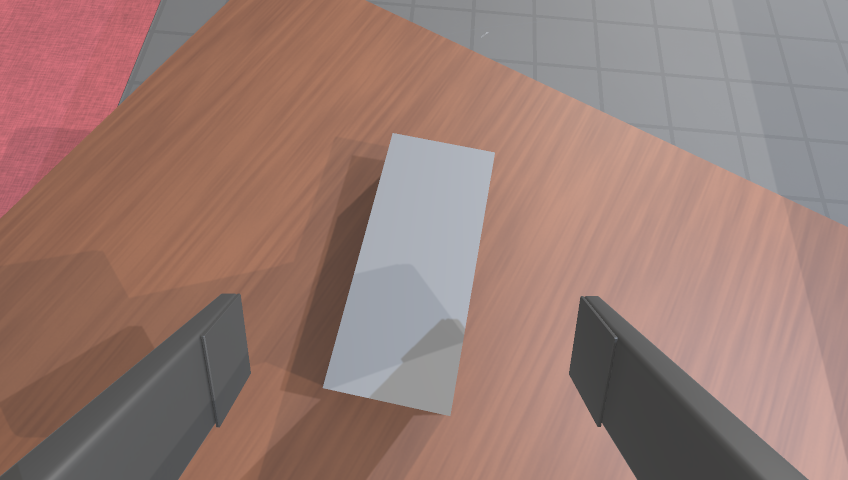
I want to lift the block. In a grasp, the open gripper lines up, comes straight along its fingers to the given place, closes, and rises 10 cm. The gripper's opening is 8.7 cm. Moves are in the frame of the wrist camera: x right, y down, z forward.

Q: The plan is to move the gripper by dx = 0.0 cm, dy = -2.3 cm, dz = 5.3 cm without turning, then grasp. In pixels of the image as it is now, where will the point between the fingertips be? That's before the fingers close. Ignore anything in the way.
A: [414, 246]

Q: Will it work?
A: Yes

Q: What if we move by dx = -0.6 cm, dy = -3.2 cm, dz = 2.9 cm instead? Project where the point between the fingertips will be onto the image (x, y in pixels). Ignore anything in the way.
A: [396, 220]

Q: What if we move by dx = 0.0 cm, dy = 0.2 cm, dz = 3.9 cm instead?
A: [414, 316]
